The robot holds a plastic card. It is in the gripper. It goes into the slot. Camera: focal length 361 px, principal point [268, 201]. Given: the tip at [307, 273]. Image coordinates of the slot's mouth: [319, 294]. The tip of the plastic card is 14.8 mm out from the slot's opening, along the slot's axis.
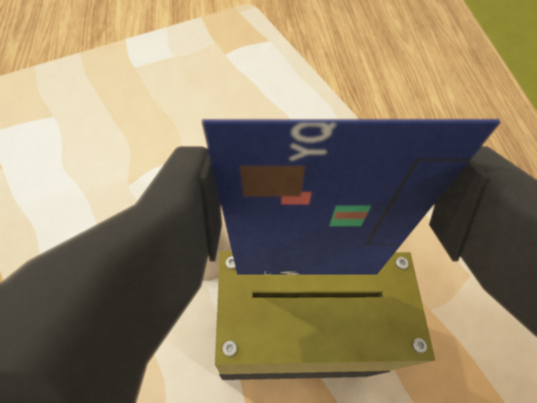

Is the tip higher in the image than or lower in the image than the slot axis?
Higher
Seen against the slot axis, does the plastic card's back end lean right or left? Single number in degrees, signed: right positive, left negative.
-4
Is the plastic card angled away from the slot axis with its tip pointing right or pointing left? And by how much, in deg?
Right, 4°
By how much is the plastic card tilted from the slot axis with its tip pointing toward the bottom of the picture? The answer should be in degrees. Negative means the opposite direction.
0
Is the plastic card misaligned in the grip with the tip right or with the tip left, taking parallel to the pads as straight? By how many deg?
0°
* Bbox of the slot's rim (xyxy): [253, 292, 382, 297]
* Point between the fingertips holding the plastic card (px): [329, 187]
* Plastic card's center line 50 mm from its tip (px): [324, 213]
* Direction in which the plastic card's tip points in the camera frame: [0.00, 0.50, 0.87]
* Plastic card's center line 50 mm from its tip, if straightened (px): [338, 214]
